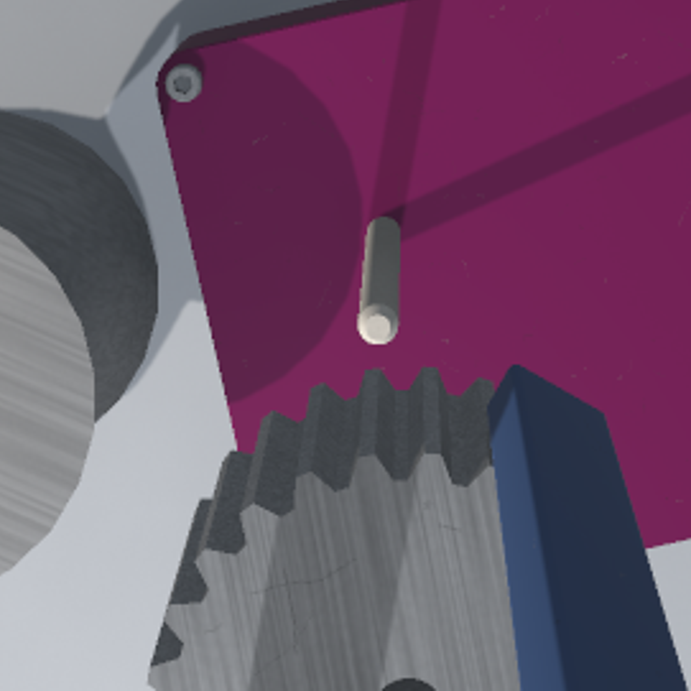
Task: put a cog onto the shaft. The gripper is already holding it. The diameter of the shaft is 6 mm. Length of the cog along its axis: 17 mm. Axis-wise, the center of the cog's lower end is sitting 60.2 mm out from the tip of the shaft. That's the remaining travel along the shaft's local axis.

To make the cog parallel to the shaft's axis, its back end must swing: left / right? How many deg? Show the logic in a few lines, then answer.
Leading end at [409, 596]
10 mm back along its center line: [408, 664]
If it were straight, that would be at [408, 664]
The difference has a component of 0.0 px right
At about 10.83 px/mm, that's 0.0 / 10.83 = 0.0 mm
Its back end leans asin(0.0 / 10) = 0° that way
Answer: 0°

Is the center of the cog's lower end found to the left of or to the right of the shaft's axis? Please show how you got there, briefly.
Leading end at [409, 596], shaft at [378, 327]
Gap along the axis ≈ 60.2 mm
Pushed straight on, it lands at [409, 336]
Its miss has a component of 32.2 px right
Scale that way ≈ 6.83 px/mm
Offset = 32.2 / 6.83 = 4.7 mm
Answer: Right

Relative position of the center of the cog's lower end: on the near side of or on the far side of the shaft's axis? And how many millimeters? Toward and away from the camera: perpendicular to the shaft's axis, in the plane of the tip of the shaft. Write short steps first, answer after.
Leading end at [409, 596], shaft at [378, 327]
Gap along the axis ≈ 60.2 mm
Pushed straight on, it lands at [409, 336]
Its miss has a component of 7.4 px to the far side
Scale that way ≈ 6.83 px/mm
Offset = 7.4 / 6.83 = 1.1 mm
Answer: Far side, 1.1 mm
